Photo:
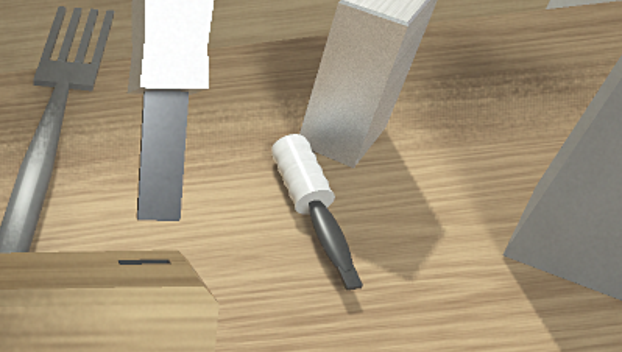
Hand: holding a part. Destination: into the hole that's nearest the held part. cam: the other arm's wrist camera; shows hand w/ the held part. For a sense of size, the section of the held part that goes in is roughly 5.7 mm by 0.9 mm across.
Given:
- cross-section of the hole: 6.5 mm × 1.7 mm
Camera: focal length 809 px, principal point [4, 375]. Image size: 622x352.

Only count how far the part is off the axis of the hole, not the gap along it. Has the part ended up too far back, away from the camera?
No
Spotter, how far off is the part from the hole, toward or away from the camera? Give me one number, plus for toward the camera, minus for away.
+1.4 mm
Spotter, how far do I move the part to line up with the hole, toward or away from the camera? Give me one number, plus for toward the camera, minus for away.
-1.4 mm
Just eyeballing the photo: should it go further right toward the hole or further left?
It should go further left.
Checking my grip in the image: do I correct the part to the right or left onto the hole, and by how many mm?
Left, 1.5 mm
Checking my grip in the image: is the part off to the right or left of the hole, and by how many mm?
Right, 1.5 mm
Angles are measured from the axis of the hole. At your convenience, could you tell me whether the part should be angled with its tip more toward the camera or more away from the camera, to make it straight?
Away
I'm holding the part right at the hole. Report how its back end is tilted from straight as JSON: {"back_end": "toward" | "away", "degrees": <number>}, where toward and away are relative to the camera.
{"back_end": "away", "degrees": 11}
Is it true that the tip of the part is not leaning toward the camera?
No
